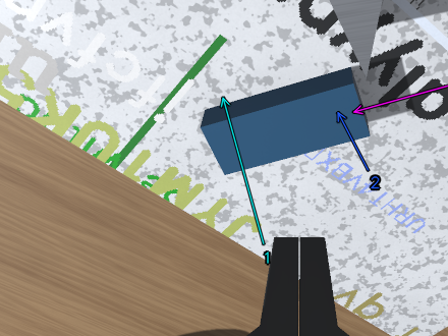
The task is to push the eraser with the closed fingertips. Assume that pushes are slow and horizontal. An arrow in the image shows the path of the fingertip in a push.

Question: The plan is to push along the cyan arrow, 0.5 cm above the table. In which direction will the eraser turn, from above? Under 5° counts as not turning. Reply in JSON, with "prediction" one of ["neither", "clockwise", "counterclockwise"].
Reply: {"prediction": "clockwise"}
